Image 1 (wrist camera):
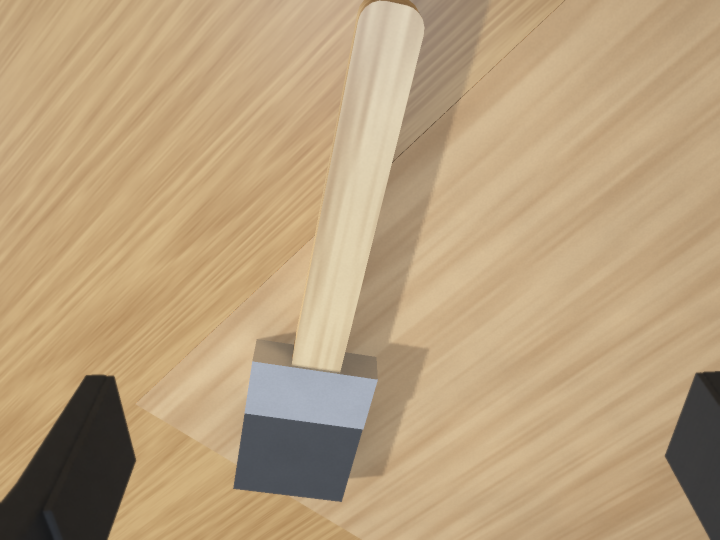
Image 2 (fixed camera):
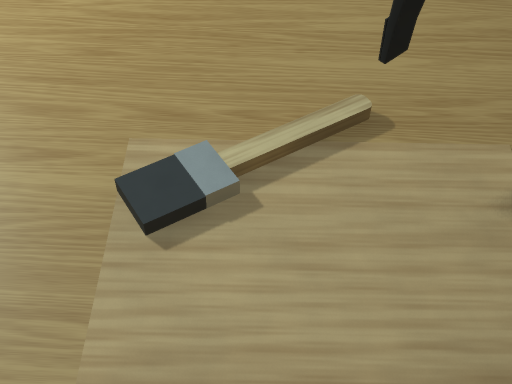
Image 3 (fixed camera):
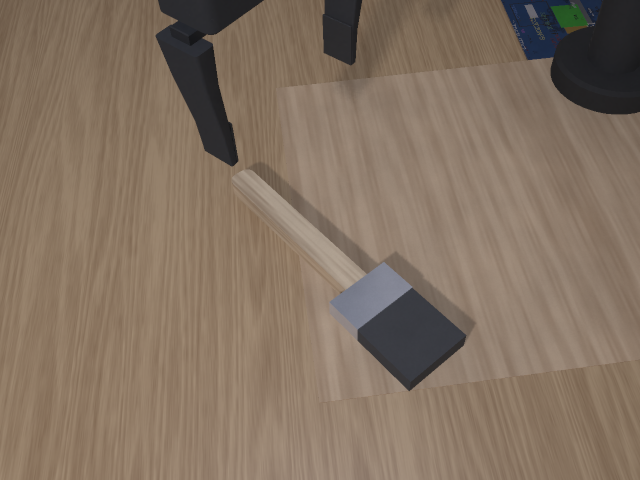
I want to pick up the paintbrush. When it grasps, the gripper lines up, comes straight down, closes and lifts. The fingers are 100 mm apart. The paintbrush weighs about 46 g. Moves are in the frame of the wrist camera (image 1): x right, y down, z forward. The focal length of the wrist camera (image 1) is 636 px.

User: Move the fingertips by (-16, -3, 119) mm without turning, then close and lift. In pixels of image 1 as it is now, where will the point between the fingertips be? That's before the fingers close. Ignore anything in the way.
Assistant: (337, 335)

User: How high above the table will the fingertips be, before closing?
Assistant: 4 mm

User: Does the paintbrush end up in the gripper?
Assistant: Yes

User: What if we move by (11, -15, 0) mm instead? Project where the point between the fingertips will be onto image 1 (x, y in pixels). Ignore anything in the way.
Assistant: (467, 336)

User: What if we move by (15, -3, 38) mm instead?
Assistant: (456, 367)

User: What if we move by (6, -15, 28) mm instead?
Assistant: (423, 319)
